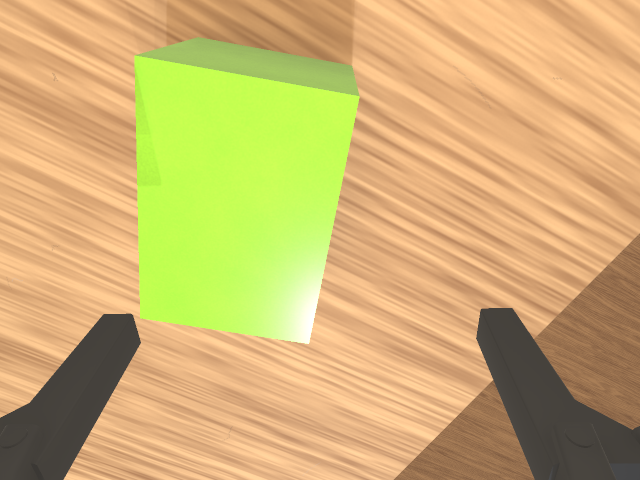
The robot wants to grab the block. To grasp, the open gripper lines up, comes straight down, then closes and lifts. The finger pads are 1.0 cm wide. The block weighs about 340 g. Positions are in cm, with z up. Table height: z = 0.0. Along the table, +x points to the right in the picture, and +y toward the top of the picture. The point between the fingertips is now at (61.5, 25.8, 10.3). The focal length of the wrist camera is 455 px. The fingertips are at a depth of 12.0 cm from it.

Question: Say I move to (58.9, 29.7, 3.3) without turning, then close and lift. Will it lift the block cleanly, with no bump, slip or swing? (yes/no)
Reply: yes
